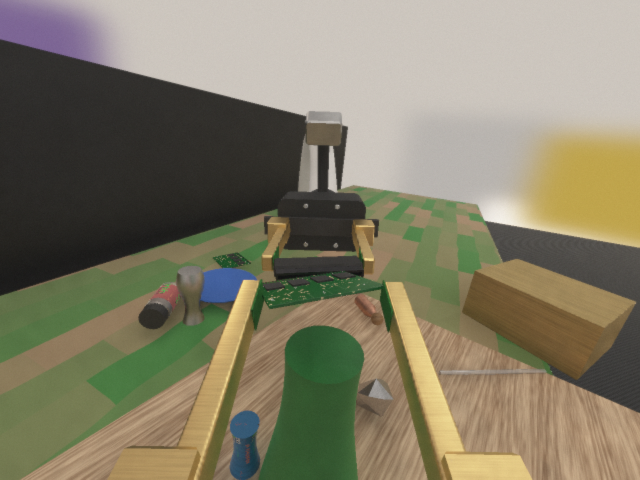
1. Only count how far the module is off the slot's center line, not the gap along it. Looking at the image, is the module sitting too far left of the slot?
Yes

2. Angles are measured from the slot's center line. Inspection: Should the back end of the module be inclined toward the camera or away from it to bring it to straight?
The back end should be inclined 14° away from the camera.

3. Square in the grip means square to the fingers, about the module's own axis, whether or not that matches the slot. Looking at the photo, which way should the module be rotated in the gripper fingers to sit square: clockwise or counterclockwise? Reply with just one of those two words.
clockwise

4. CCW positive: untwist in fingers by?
-5°

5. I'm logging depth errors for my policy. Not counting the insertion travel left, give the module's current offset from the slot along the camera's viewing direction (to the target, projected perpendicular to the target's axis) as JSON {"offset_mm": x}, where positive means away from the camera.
{"offset_mm": -9}

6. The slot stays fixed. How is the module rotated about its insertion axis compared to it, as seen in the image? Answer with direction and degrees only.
counterclockwise 2 degrees

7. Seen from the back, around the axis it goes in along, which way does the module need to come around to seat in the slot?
Clockwise

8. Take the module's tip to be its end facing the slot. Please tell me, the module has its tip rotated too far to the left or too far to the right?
Too far to the left.

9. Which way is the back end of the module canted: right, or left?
It's canted right.
